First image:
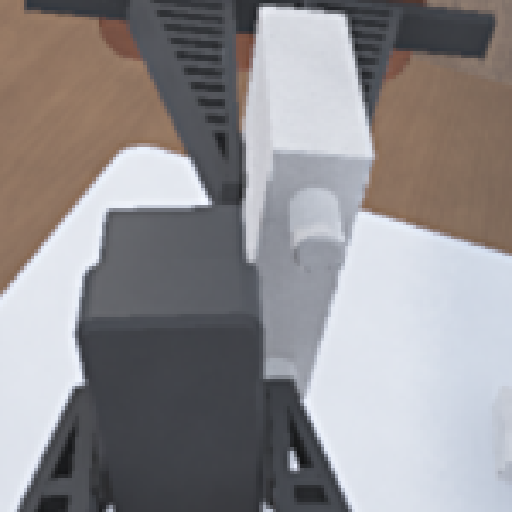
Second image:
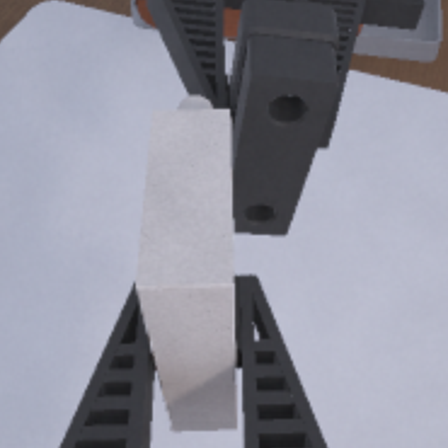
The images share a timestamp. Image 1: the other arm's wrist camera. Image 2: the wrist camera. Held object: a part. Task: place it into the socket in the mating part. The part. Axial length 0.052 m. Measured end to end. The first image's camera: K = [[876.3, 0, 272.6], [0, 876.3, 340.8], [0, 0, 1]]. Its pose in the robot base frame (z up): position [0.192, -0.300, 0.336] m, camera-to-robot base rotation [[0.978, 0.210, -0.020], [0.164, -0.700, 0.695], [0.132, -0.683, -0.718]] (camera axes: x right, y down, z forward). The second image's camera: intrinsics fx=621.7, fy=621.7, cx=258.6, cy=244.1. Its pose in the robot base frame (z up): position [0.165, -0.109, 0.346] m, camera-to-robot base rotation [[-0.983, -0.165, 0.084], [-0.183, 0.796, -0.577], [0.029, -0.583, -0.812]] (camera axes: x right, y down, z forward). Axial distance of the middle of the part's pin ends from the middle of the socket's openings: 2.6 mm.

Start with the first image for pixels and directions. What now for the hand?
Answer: Tilt the part's back end 5° farther from the camera, pivoting on its leading end. Turn it 8° clockwise, as seen from its back end. Shift the part 17.0 mm left. Then push it straight in.
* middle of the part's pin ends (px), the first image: (296, 345)
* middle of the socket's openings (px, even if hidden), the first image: (187, 360)
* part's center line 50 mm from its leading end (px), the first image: (278, 151)
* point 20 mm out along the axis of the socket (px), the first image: (189, 277)
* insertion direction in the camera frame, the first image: [0.06, 0.69, -0.72]
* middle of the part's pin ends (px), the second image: (201, 172)
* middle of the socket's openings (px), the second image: (271, 169)
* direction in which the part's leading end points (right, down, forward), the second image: [-0.04, -0.79, 0.61]
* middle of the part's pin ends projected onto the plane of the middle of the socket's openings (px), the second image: (201, 164)
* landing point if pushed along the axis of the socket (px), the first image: (297, 357)
